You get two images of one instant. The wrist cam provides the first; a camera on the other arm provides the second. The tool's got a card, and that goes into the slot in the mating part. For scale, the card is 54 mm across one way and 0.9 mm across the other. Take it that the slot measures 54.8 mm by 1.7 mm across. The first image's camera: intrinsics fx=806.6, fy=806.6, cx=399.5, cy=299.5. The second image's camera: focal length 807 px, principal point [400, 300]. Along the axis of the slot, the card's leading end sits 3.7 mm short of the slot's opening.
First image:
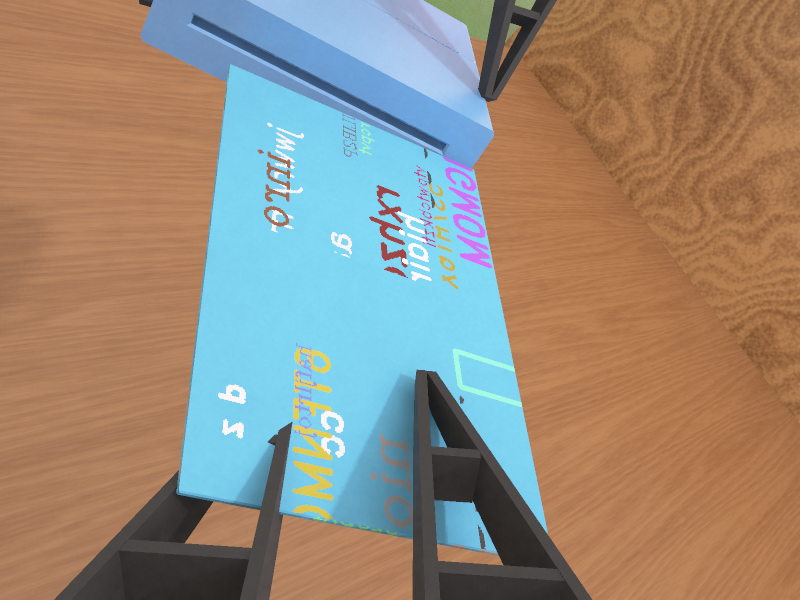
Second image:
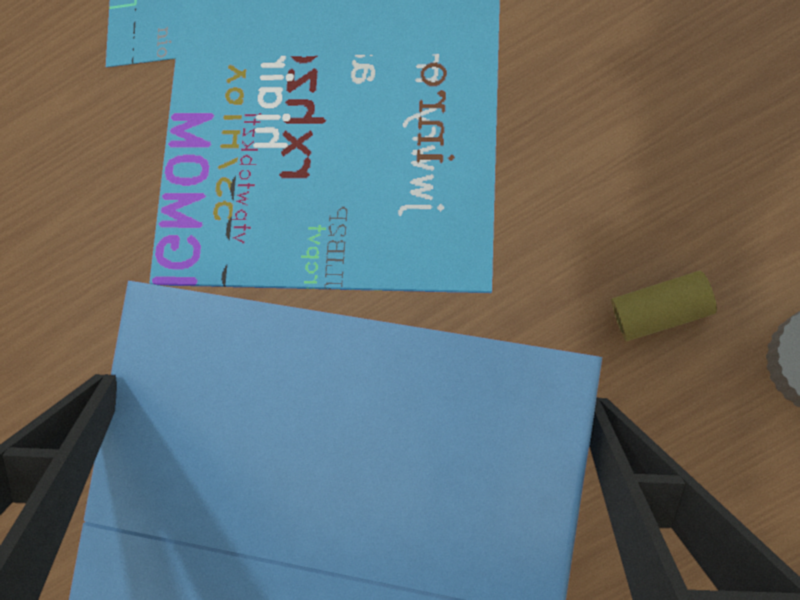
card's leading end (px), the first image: [359, 121]
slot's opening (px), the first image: [325, 88]
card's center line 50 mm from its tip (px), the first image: [371, 316]
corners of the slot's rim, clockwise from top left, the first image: [196, 17], [444, 144], [439, 150], [193, 25]
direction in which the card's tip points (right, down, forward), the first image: [-0.07, -0.75, 0.66]
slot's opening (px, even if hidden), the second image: [364, 320]
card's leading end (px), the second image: [316, 288]
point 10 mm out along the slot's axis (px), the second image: [375, 255]
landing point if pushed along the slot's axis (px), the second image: [312, 312]
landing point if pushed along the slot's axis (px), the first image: [360, 113]

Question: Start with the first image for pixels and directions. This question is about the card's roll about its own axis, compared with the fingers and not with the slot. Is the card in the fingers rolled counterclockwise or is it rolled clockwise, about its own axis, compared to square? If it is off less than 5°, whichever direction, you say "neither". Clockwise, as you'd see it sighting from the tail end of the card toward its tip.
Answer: clockwise

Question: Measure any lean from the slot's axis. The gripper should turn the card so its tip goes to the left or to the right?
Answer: So the tip goes to the right.

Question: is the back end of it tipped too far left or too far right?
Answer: right

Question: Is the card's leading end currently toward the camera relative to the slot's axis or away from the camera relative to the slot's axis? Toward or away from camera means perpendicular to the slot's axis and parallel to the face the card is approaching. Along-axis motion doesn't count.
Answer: away

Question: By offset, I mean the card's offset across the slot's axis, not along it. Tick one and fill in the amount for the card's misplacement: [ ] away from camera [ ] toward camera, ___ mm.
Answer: Away from camera, 5 mm

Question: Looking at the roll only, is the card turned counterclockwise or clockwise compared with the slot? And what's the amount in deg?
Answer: 0°

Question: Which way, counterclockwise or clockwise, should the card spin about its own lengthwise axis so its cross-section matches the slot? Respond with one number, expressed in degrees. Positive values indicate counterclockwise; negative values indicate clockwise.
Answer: 0

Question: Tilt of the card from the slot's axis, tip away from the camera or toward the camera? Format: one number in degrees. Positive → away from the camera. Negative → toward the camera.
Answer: -10

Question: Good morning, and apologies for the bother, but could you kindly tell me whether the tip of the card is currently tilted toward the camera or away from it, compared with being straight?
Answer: Toward
